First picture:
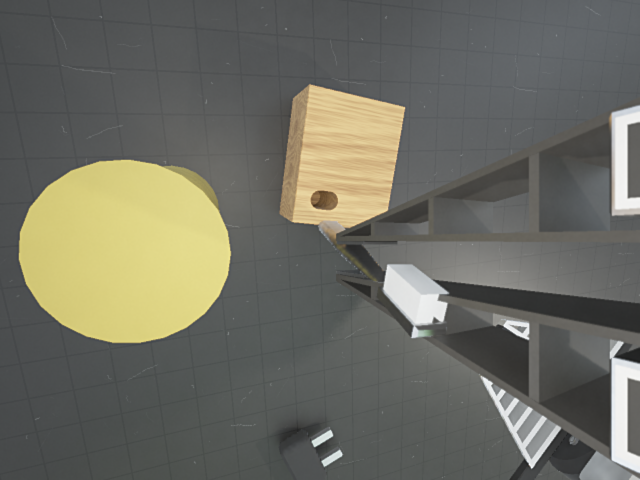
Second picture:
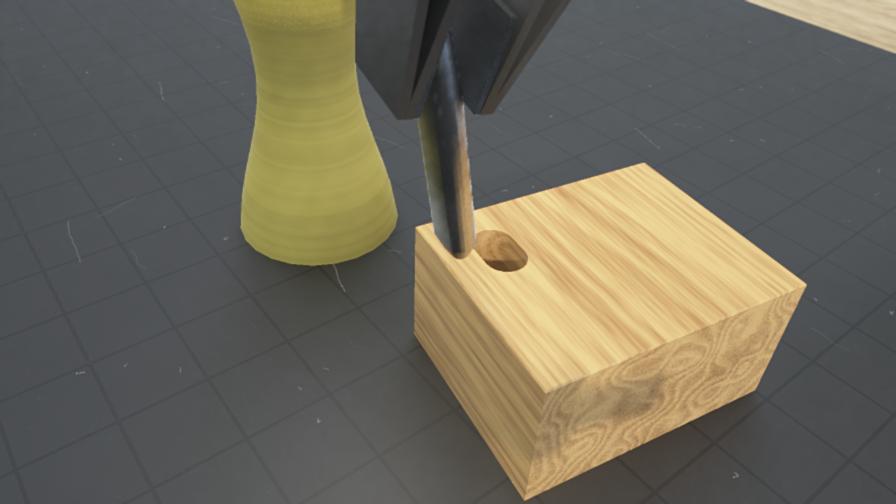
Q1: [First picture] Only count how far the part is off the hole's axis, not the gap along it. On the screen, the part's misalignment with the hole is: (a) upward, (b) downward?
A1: (b) downward
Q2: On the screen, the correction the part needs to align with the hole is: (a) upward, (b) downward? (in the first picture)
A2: (a) upward
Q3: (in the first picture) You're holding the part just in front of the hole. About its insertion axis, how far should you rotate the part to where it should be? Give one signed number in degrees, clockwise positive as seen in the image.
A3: +5.0°
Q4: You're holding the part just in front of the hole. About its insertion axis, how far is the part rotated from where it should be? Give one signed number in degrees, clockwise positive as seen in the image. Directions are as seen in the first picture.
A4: -5.0°
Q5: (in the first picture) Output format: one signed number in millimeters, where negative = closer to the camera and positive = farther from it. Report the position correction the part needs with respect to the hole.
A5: -4.3
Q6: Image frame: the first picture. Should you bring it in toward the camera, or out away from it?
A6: In toward the camera
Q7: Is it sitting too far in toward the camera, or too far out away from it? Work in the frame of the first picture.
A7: Too far out away from it
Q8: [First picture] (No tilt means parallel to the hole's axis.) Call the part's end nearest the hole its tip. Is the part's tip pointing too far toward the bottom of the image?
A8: No
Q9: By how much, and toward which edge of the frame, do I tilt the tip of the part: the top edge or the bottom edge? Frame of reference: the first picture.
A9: 8.2° toward the bottom edge
